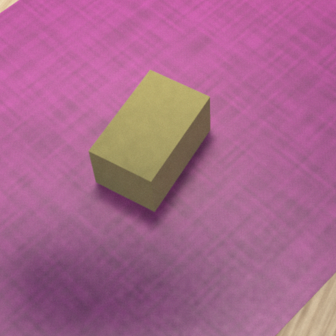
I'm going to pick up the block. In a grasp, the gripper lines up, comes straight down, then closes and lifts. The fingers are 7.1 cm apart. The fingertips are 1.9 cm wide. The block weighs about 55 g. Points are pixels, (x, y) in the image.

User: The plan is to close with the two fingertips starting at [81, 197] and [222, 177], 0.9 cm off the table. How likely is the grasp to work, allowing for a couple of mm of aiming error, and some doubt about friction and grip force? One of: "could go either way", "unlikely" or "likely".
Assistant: could go either way
